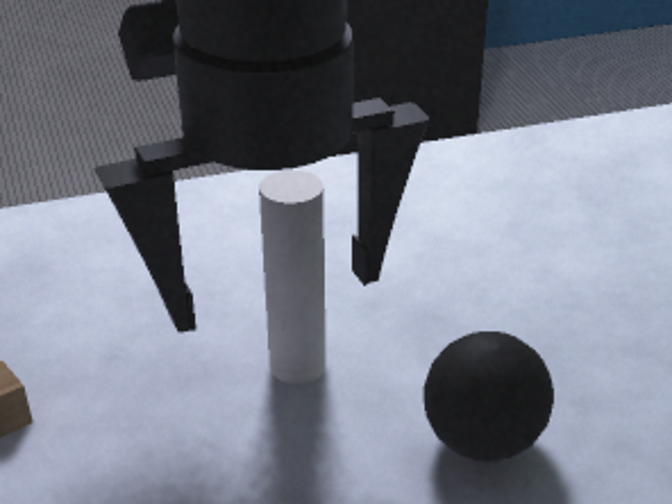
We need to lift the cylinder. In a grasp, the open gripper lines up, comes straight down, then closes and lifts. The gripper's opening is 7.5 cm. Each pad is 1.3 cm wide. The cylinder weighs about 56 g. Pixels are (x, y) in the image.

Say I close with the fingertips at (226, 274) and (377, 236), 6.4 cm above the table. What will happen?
It's held firmly, and lifts cleanly.
